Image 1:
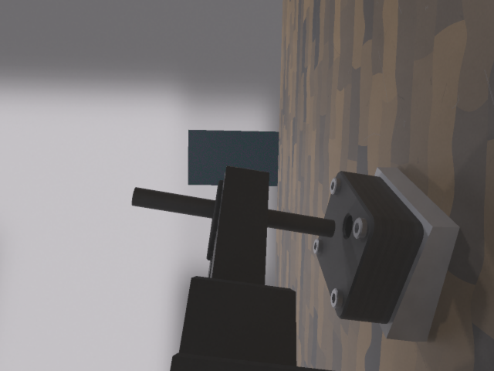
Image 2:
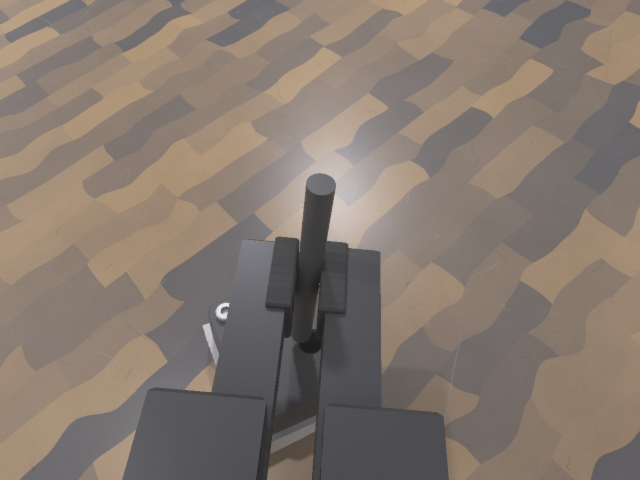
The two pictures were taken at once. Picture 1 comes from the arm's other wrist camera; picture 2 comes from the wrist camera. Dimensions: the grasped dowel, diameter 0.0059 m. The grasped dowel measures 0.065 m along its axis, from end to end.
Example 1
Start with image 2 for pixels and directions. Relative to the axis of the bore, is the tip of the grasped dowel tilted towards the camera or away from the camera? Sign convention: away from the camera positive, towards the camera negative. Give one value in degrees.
0
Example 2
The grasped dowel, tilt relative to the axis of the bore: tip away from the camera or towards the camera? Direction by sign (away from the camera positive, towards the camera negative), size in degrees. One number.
0
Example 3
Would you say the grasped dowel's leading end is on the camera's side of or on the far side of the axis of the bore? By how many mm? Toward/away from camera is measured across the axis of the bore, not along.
far side, 0.2 mm
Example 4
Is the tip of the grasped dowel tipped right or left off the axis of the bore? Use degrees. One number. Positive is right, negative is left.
-2
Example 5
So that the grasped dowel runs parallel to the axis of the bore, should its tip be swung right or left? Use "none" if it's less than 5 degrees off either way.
none
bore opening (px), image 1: (347, 226)
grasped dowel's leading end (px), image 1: (332, 228)
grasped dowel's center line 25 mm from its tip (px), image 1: (258, 216)
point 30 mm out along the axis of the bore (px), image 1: (257, 213)
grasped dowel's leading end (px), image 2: (301, 333)
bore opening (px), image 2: (310, 341)
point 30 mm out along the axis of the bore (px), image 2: (316, 290)
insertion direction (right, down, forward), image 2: [-0.06, 0.60, 0.80]
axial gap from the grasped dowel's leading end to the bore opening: 4.1 mm
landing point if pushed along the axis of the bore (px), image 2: (300, 340)
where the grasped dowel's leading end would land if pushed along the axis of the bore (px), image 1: (343, 230)
